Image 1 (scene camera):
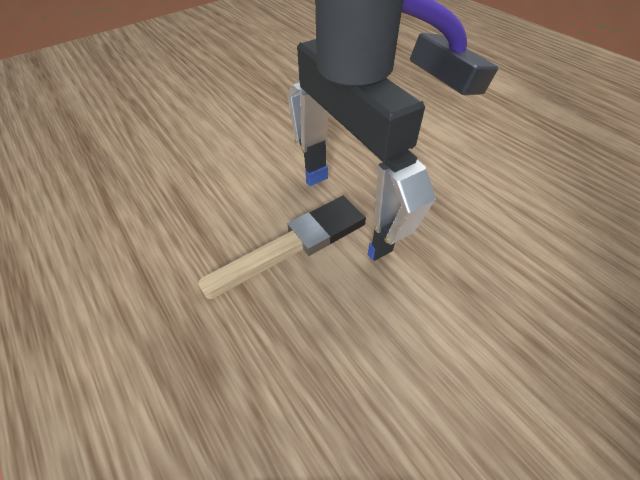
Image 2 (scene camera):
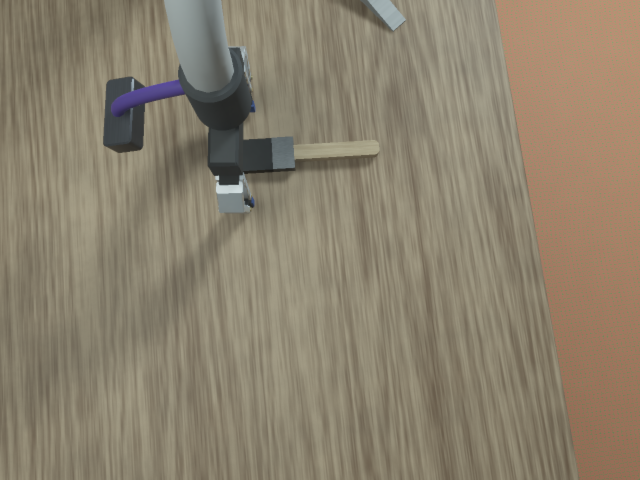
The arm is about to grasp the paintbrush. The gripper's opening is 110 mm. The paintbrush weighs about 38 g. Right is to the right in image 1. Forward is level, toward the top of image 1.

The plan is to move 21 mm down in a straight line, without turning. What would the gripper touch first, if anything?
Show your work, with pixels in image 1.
Path of the gripper's tip: (346, 213) to (345, 225)
Height above the table: 8 mm to -13 mm
After 9 mm, a finger hits the table at (324, 180).
Answer: The table
